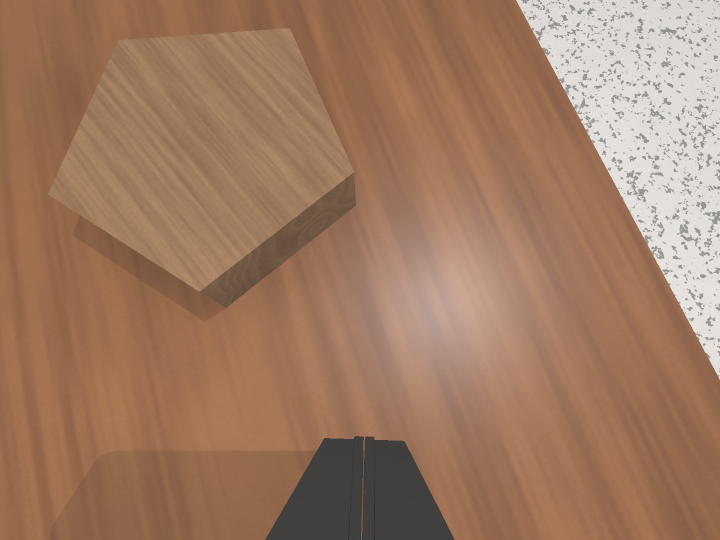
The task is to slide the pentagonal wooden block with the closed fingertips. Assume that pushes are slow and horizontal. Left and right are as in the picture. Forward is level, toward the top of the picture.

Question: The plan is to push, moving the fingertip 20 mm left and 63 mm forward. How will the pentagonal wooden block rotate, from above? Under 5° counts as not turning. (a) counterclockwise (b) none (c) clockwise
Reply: a

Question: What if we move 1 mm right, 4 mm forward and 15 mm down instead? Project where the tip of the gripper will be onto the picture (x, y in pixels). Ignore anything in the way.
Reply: (367, 438)

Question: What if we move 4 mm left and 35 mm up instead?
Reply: (334, 509)

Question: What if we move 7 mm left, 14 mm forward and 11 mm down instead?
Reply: (334, 396)
